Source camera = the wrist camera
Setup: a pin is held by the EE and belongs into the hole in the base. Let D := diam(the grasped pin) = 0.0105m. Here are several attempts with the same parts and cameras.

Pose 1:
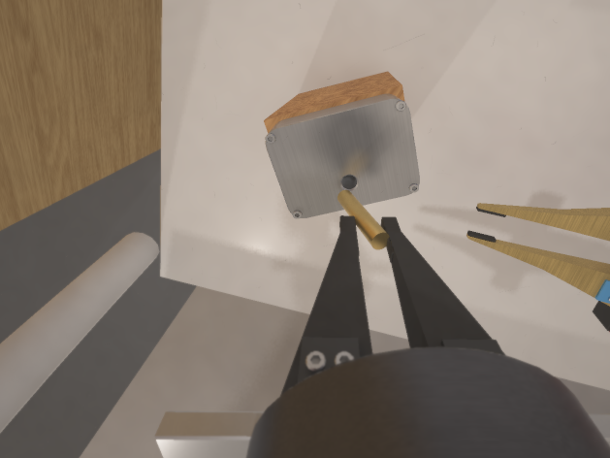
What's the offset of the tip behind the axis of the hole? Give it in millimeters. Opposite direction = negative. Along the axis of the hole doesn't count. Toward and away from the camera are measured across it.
5.3
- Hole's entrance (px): [349, 182]
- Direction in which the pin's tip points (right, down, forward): [-0.33, -0.37, 0.87]
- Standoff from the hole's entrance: 10.6 mm

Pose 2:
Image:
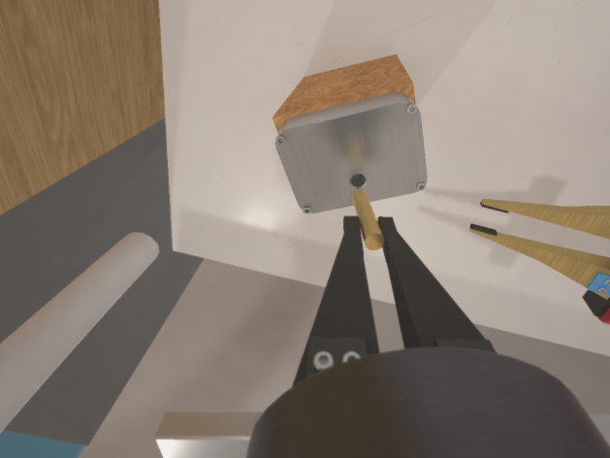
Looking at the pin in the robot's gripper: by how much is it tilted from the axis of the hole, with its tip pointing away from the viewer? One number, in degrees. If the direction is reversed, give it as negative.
8
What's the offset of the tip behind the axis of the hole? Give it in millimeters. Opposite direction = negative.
3.6
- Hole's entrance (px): [358, 181]
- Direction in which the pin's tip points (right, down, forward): [-0.08, -0.37, 0.93]
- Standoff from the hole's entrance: 14.3 mm

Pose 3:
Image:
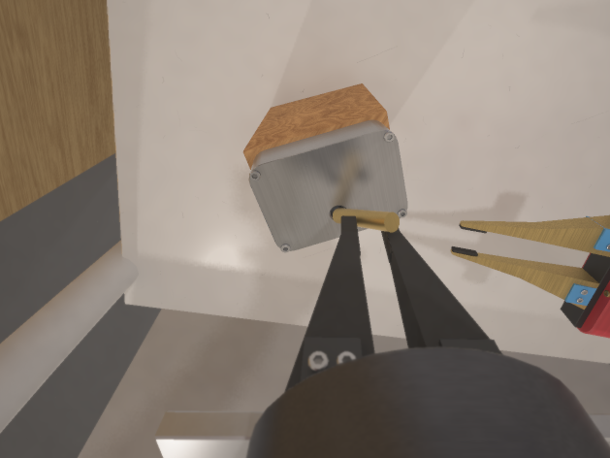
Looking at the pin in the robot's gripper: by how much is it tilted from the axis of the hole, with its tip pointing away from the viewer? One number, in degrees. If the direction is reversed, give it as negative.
21
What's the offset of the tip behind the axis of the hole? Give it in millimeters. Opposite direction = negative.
0.0
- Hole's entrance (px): [338, 213]
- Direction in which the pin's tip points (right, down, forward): [-0.51, 0.05, 0.86]
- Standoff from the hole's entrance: 3.1 mm

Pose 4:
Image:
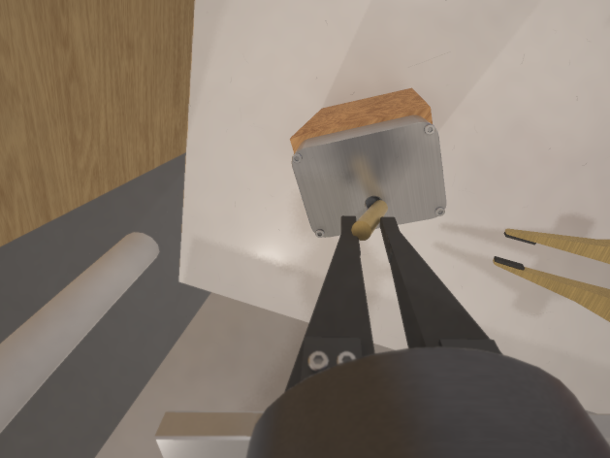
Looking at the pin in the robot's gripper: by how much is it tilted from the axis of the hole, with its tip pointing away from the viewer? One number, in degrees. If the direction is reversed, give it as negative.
17
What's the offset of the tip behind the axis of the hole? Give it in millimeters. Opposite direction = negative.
1.7
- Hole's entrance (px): [373, 204]
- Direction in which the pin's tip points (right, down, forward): [0.32, -0.12, 0.94]
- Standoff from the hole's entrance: 3.3 mm

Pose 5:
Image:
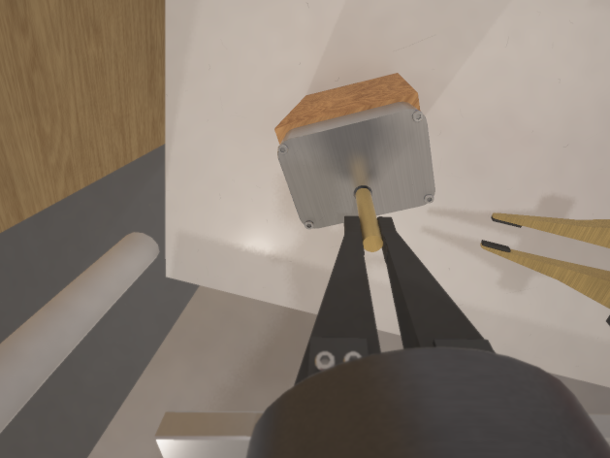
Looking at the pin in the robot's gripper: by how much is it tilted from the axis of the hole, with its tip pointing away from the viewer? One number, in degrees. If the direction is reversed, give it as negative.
0
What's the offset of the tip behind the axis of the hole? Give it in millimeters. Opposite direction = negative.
0.0
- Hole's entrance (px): [362, 193]
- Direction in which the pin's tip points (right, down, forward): [-0.01, -0.41, 0.91]
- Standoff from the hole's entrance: 1.9 mm

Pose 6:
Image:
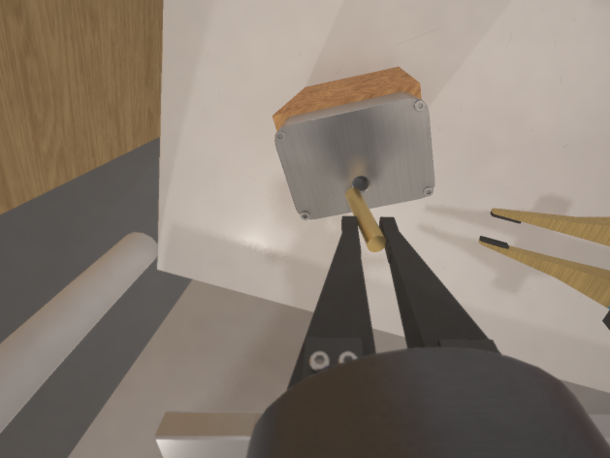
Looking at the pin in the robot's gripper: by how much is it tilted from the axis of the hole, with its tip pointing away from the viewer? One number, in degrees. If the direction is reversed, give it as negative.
-3
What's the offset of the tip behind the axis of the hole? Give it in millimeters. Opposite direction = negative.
5.9
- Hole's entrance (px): [361, 184]
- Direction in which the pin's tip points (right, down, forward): [-0.19, -0.43, 0.89]
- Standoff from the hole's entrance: 1.1 mm

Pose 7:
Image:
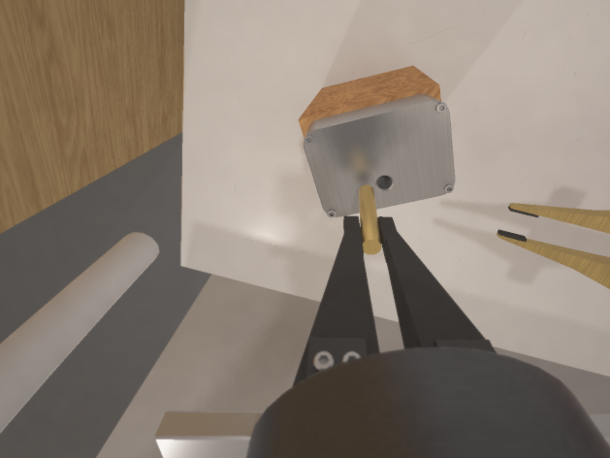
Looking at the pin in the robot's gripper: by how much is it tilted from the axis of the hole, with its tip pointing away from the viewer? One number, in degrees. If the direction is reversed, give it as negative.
-3
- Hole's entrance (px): [384, 183]
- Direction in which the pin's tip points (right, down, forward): [0.04, -0.49, 0.87]
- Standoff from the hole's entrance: 10.5 mm

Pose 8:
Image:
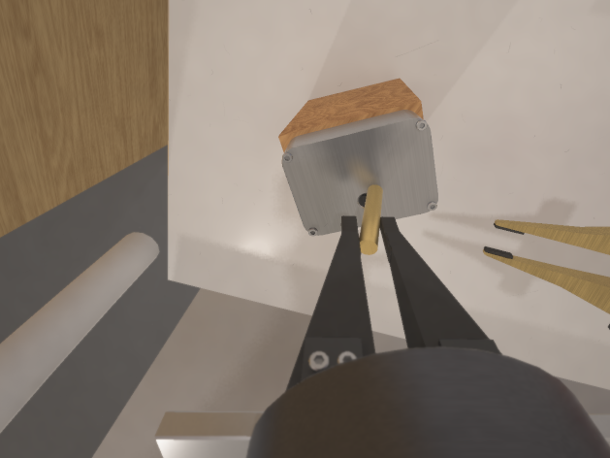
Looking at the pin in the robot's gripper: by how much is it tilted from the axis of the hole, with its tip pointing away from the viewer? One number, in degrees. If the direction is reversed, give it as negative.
-3
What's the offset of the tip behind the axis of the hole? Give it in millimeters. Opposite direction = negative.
-6.8
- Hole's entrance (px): [366, 201]
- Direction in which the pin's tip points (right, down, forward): [0.18, -0.50, 0.85]
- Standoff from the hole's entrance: 1.6 mm
